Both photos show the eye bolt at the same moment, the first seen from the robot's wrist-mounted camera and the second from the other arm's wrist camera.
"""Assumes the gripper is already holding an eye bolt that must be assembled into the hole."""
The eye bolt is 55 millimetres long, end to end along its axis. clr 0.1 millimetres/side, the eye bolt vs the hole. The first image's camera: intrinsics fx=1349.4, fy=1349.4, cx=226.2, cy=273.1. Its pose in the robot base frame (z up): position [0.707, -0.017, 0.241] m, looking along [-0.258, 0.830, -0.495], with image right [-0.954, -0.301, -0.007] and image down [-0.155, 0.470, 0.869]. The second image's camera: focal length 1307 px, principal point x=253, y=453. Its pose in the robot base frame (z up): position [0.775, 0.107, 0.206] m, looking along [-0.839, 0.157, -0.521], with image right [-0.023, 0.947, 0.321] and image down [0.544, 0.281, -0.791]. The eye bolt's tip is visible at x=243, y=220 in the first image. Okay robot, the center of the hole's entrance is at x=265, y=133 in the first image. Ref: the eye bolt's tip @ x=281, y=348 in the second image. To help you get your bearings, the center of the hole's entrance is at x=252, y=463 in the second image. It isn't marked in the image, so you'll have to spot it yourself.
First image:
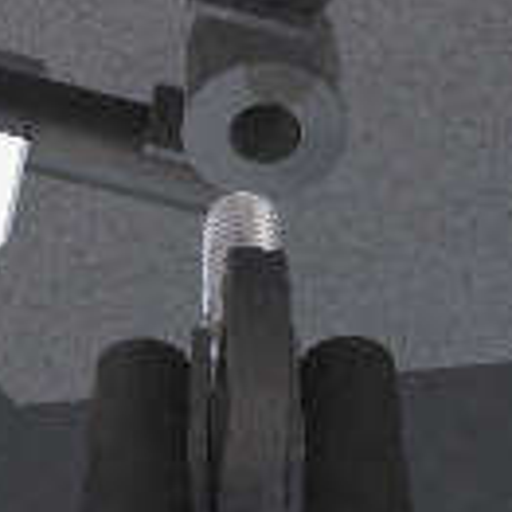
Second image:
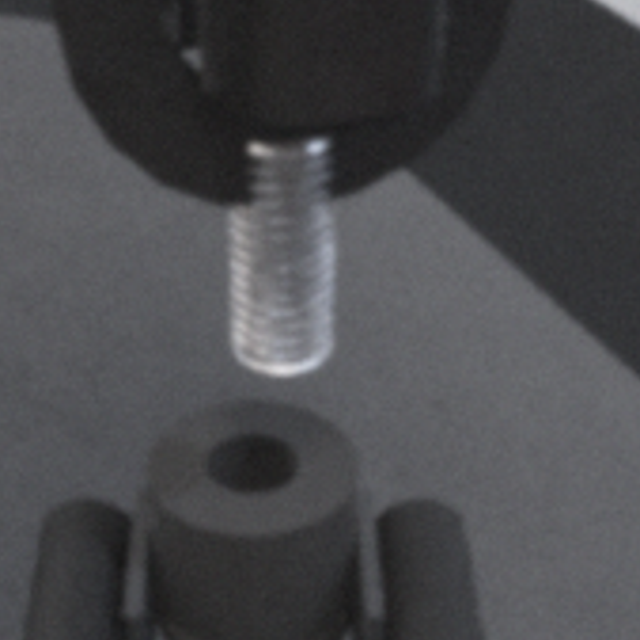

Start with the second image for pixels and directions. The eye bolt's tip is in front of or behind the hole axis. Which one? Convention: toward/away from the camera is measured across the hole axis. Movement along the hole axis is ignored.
in front

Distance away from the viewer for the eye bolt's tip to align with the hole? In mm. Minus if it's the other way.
2.4
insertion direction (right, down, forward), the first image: [0.00, -0.65, 0.76]
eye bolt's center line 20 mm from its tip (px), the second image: x=282, y=161
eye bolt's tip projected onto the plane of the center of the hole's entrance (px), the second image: x=281, y=477
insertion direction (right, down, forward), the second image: [0.01, 0.78, 0.62]
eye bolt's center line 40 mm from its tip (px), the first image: x=246, y=446
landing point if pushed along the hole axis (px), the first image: x=242, y=147
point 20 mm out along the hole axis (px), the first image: x=268, y=222
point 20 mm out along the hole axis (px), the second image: x=250, y=305
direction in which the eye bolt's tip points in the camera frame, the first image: [0.00, -0.65, 0.76]

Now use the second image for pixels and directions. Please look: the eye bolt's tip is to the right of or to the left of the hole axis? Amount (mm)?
right, 3.1 mm

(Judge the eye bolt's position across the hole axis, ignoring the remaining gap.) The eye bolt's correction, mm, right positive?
-3.1 mm
